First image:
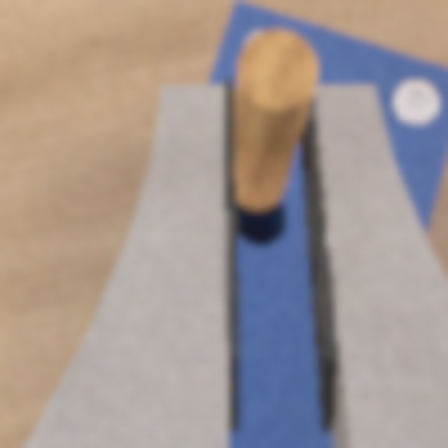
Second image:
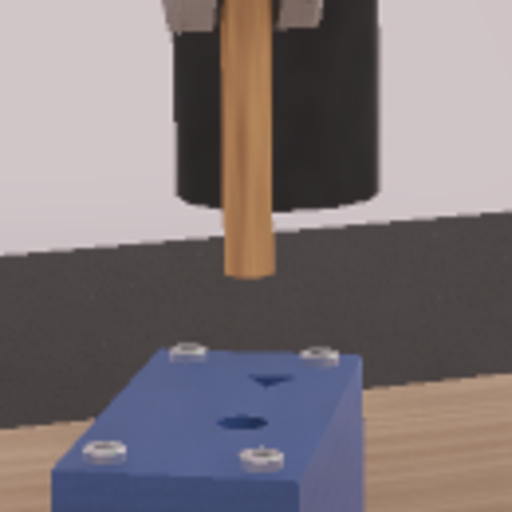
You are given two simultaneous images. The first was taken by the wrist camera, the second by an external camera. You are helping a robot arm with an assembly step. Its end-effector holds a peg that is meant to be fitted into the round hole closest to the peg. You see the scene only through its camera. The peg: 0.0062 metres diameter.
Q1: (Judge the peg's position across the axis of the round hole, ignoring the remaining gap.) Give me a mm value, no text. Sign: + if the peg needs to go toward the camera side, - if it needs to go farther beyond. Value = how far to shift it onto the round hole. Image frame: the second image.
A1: -1.4
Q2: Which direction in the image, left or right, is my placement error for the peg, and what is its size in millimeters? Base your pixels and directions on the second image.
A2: Right, 1.1 mm
